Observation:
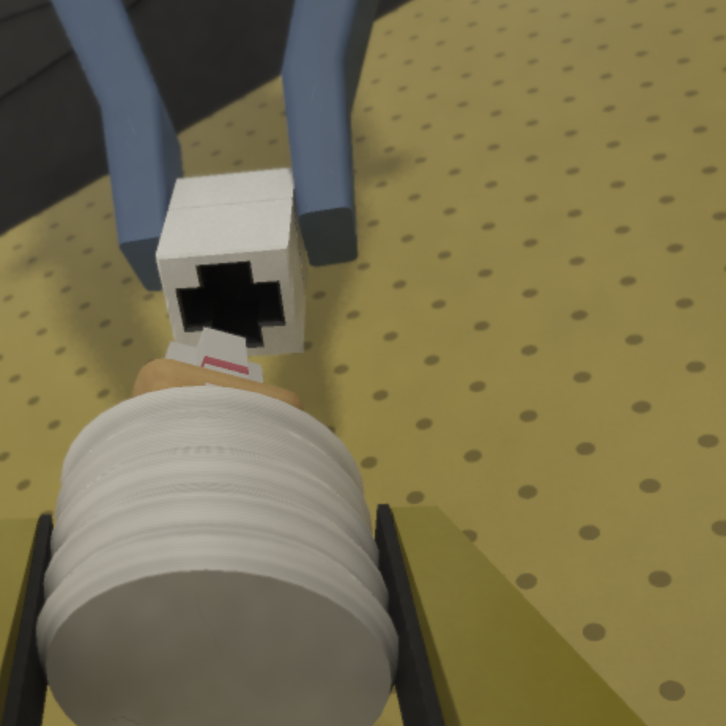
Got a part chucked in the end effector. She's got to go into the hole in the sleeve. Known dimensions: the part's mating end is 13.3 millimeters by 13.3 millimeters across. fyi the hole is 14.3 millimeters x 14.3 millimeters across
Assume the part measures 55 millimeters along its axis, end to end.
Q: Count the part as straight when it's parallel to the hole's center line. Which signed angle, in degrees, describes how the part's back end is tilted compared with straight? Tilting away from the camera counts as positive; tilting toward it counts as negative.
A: -7°
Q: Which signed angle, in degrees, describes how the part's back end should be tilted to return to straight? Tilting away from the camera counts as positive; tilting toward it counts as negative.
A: +7°
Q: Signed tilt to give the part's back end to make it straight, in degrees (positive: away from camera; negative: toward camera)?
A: +7°
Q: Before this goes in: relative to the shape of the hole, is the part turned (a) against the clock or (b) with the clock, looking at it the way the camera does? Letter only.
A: b
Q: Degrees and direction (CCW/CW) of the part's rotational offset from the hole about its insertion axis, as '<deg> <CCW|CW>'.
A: 27 CW
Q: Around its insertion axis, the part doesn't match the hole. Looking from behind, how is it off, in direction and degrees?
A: Clockwise by 27°
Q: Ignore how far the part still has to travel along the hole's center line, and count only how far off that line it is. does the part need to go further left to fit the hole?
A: no
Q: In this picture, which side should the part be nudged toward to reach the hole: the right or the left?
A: It should be nudged toward the right.
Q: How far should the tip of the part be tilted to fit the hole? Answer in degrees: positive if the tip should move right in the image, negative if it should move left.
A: +6°
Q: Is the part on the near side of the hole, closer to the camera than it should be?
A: No
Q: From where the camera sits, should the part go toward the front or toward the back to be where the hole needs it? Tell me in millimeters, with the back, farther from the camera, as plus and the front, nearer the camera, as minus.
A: -4 mm
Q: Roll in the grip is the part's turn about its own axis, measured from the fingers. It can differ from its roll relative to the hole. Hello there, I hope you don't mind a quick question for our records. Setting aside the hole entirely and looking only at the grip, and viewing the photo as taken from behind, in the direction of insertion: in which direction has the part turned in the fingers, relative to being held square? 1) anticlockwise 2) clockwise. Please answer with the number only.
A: 2
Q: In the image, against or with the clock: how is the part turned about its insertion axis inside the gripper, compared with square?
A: with the clock
